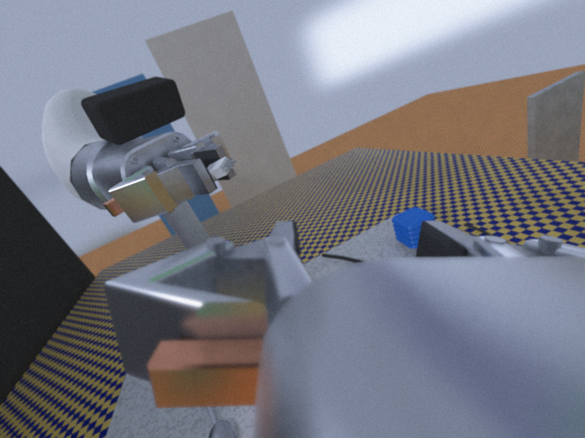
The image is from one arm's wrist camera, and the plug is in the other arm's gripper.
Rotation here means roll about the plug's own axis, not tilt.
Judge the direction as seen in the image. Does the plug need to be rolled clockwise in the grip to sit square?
yes
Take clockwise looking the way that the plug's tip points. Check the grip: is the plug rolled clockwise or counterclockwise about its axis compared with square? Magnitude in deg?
clockwise, 20°
